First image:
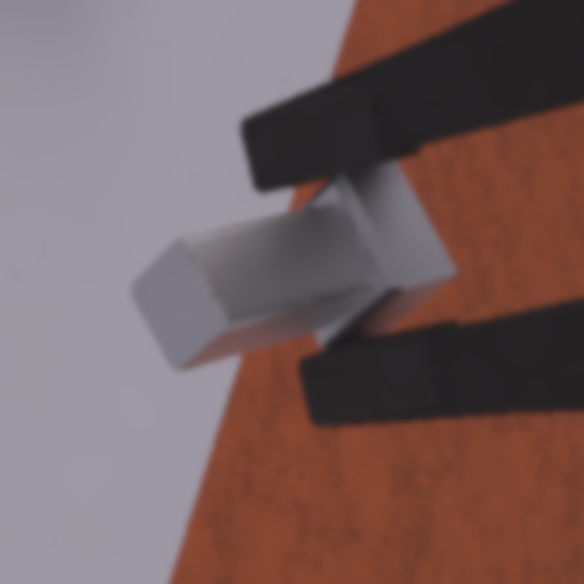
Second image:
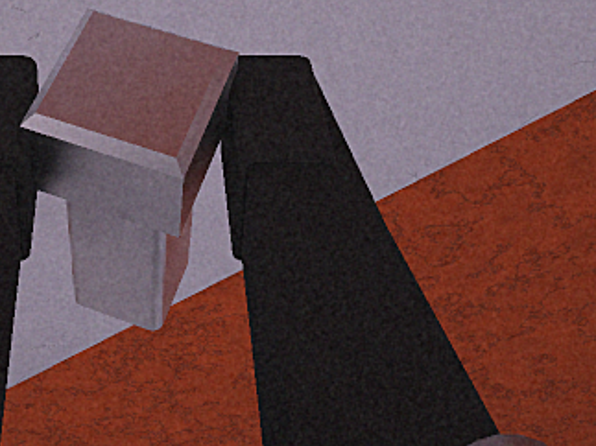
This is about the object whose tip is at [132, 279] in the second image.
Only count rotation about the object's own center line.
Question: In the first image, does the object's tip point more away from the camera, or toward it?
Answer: Toward
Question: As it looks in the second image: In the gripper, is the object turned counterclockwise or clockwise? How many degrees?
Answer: Clockwise, 21°
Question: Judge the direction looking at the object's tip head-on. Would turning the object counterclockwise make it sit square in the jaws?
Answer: No
